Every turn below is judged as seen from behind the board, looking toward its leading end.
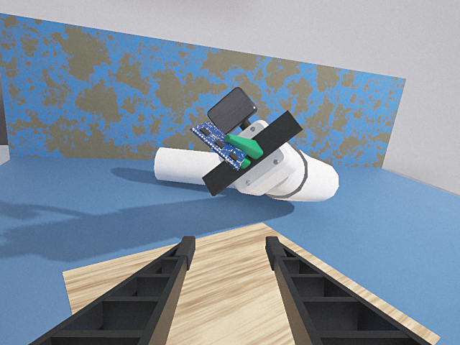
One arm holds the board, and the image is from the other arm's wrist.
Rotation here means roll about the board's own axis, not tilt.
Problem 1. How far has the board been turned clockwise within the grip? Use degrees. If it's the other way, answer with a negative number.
10
